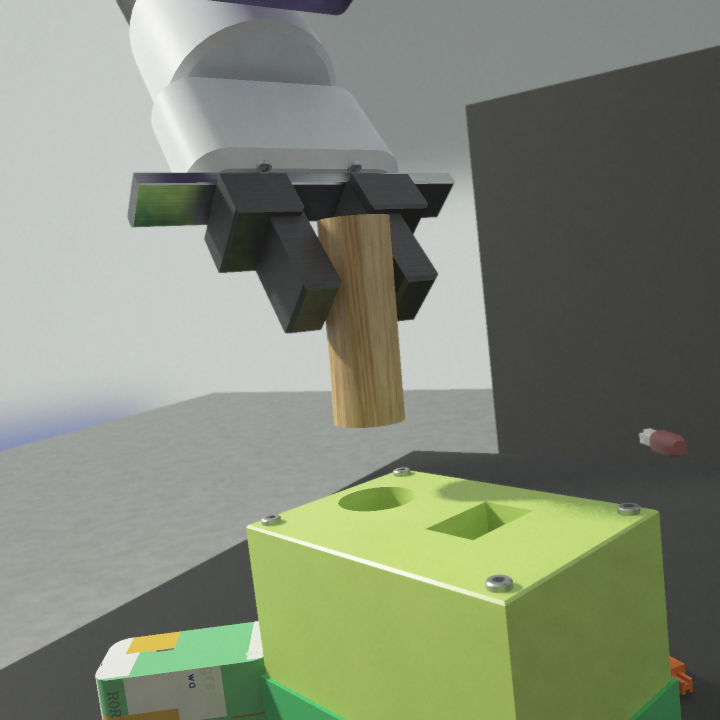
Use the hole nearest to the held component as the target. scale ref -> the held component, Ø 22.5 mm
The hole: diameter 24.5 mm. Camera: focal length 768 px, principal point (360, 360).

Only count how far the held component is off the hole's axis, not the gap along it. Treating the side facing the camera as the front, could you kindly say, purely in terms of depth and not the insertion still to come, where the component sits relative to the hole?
Behind it

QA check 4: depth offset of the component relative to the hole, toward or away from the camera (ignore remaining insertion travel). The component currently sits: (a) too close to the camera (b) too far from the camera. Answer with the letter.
b

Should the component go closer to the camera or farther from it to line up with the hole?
Closer

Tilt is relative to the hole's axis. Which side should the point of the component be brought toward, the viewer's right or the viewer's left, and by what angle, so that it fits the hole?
The viewer's right, 1.8°
